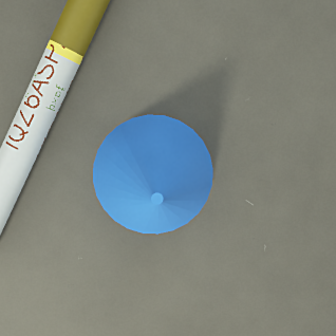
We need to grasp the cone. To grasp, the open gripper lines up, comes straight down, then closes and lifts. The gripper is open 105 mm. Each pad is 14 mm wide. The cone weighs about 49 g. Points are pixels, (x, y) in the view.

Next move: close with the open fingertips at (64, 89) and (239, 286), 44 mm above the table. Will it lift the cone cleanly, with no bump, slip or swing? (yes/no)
yes
